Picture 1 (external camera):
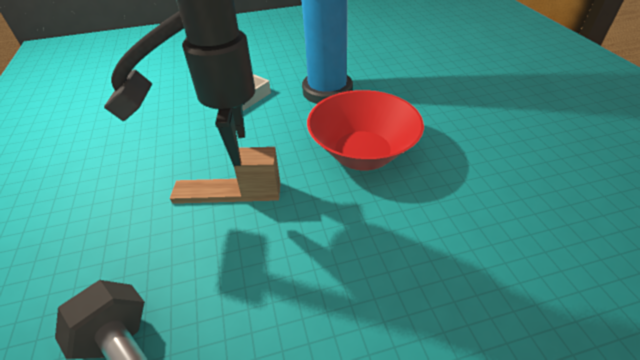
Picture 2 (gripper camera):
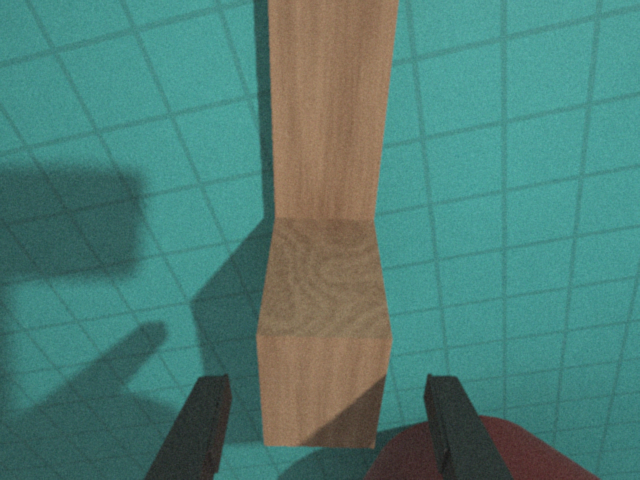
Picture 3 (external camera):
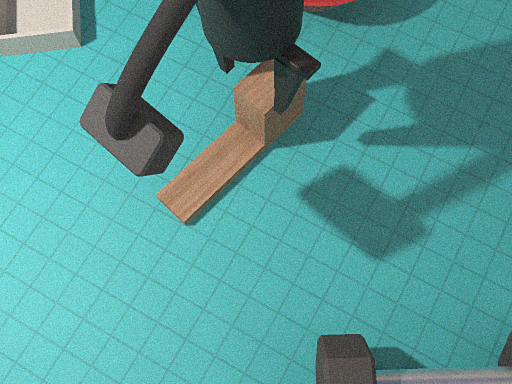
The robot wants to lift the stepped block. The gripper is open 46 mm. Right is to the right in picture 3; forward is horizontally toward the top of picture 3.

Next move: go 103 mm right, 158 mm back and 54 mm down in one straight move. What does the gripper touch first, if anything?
The stepped block
